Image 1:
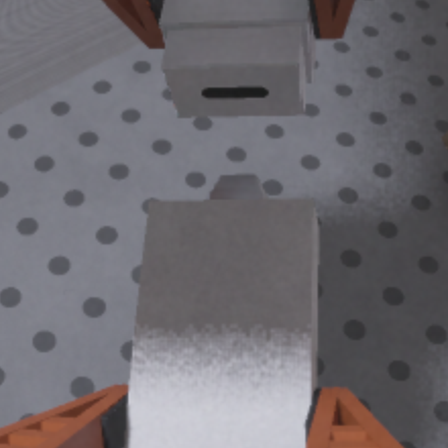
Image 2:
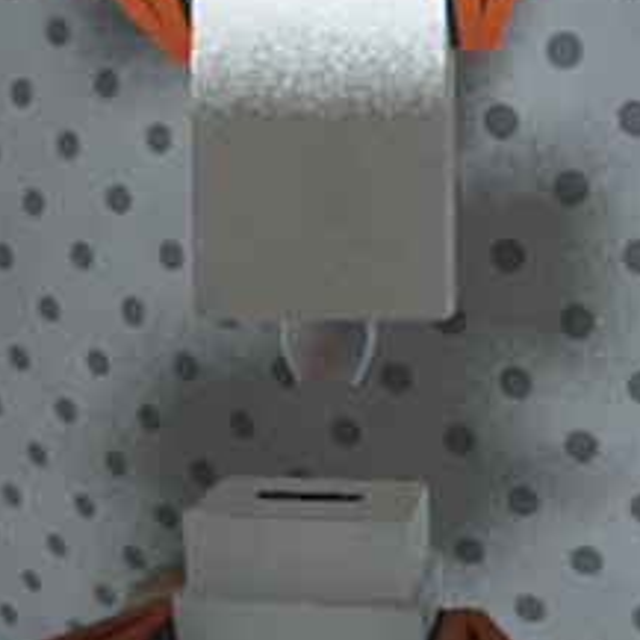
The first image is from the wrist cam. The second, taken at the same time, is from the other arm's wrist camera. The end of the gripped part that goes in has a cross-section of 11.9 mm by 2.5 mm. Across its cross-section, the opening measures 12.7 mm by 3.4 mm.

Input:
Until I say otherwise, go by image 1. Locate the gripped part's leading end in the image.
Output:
(238, 176)
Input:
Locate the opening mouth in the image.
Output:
(234, 92)
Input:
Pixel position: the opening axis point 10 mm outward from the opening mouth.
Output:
(229, 137)
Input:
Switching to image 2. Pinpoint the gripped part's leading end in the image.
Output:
(328, 382)
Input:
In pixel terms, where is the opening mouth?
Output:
(308, 496)
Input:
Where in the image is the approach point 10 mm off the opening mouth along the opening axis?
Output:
(304, 410)
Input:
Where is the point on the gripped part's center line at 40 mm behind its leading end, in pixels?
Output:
(325, 52)
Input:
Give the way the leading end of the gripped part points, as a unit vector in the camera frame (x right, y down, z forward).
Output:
[0.01, 1.00, 0.07]
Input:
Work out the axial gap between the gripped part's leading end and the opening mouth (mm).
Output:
11.0 mm
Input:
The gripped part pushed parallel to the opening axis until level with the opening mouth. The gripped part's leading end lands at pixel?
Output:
(332, 470)
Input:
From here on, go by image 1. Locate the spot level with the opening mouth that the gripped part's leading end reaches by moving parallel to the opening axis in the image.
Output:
(242, 129)
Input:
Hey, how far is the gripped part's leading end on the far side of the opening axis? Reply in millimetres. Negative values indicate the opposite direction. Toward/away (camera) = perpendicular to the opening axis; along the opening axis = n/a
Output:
11.5
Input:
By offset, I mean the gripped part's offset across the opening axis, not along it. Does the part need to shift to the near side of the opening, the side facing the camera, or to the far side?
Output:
near
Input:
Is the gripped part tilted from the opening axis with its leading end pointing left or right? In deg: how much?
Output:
left, 1°
